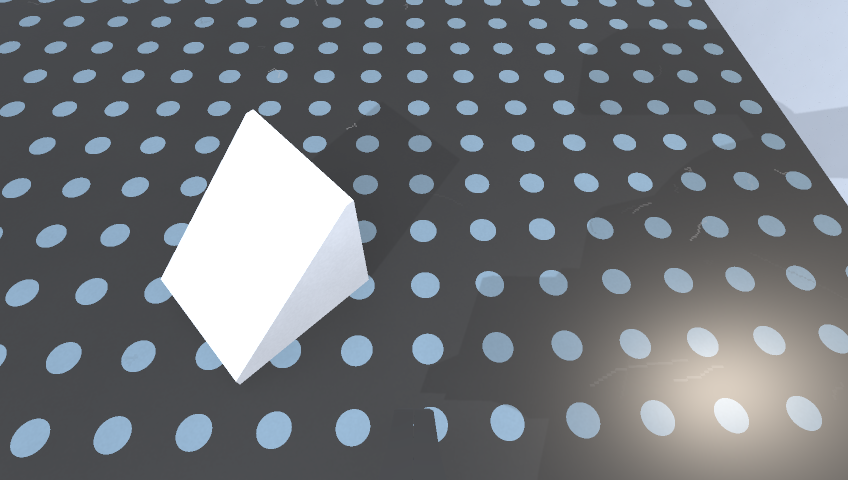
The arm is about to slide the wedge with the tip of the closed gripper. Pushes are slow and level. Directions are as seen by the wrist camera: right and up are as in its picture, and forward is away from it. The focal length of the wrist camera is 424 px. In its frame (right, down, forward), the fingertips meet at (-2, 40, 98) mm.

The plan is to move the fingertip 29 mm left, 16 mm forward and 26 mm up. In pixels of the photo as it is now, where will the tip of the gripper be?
(307, 291)

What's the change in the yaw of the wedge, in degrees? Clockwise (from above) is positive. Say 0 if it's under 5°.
0

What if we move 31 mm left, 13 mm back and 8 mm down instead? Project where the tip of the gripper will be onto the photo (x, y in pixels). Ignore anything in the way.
(258, 479)

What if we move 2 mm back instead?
(413, 417)
